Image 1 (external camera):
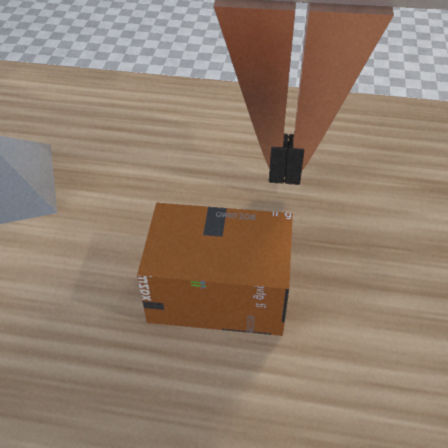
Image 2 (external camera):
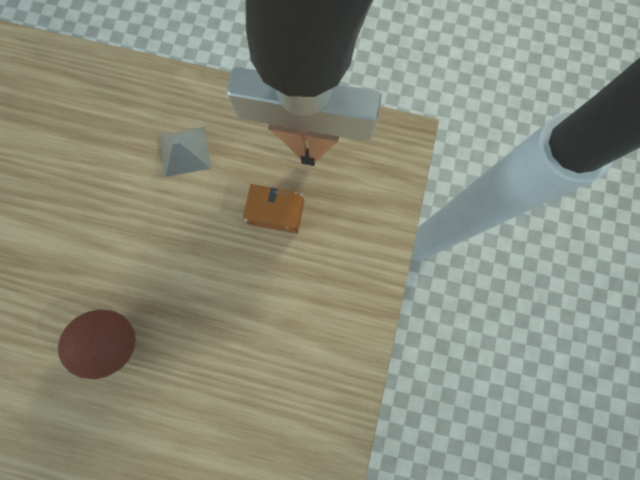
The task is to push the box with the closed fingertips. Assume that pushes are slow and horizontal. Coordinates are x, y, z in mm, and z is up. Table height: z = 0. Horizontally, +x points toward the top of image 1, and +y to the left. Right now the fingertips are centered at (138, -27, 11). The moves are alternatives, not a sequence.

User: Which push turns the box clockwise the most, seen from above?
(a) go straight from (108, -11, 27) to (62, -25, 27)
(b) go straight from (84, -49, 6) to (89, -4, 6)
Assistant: (a)

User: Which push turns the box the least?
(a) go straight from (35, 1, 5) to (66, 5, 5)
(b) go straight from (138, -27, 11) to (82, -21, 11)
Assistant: (a)

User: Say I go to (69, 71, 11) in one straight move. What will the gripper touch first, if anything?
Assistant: The box
